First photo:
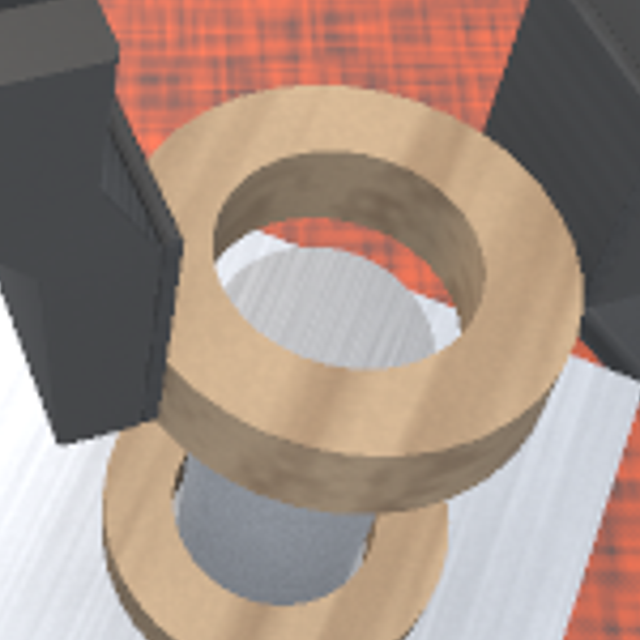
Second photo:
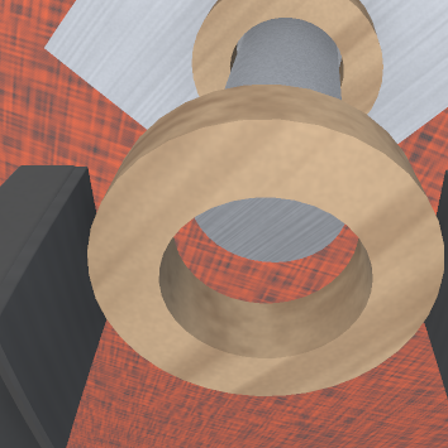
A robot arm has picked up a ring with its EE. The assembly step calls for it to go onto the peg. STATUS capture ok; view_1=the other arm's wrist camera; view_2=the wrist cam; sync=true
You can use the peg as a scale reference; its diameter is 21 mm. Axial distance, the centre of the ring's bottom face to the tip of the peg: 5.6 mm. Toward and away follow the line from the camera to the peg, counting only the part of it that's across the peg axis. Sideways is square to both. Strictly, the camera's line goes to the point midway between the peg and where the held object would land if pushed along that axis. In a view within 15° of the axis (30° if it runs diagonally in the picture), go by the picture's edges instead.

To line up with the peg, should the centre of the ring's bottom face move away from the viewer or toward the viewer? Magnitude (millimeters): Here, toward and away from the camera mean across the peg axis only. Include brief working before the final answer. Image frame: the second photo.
The second photo: leading end at (266, 235), peg at (268, 206)
The first photo: leading end at (329, 319), peg at (320, 346)
Let g be the gap along the axis, d the offset away from the second photo's camera, and s the offset to the right in the second photo
s ≈ 0.2 mm
In the second photo it looks 3.6 mm out along the axis: 0.64 g + 0.77 d = 3.6
In the first photo it looks 2.6 mm out along the axis: 0.44 g - 0.77 d + 0.47 s = 2.6
Solving: g = 5.7 mm, d = 0.0 mm
So: 0.0 mm
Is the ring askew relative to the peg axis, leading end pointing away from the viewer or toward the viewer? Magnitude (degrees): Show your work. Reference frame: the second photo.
If it were straight, the ring would be seen about 43° from end-on
It's seen about 36° from end-on
Its tail end leans 43 - 36 = 7° toward the viewer, so its leading end points away from the viewer
So: 7° away
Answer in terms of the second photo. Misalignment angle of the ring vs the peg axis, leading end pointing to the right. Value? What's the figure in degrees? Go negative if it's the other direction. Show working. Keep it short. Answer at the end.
Leading end at (266, 235)
10 mm back along its center line: (265, 289)
If it were straight, that would be at (257, 297)
The difference has a component of 6.6 px to the right
At about 9.33 px/mm, that's 6.6 / 9.33 = 0.7 mm
Its tail end leans asin(0.7 / 10) = 4° that way, so its leading end points to the left
So: -4
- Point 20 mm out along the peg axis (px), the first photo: (349, 244)
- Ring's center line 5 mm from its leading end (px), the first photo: (338, 287)
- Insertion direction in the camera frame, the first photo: [0.06, 0.53, 0.85]
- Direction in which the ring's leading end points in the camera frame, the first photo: [0.01, 0.65, 0.76]
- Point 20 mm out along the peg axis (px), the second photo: (251, 329)
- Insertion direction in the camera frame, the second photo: [0.09, -0.61, 0.79]
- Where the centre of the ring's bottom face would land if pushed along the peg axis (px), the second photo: (269, 206)
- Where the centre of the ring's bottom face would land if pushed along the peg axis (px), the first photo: (322, 346)
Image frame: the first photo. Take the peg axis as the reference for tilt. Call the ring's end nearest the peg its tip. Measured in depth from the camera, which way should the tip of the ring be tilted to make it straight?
Away from the camera
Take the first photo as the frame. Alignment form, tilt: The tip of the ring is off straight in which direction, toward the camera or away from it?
The tip is off straight by 9° toward the camera.
